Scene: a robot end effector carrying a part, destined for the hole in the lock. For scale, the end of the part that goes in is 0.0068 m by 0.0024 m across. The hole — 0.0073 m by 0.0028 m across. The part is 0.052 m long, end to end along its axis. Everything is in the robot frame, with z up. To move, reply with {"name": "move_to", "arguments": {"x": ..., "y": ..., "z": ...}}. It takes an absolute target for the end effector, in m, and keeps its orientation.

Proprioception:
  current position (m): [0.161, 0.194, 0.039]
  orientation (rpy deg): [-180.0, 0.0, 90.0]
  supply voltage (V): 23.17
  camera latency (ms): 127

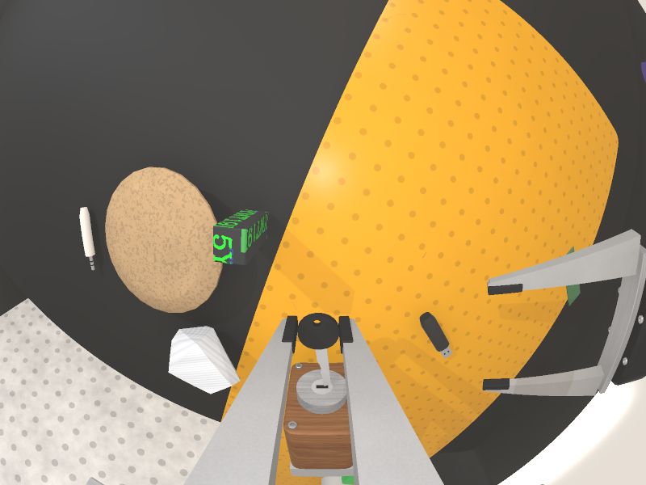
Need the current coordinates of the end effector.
[0.161, 0.194, 0.039]
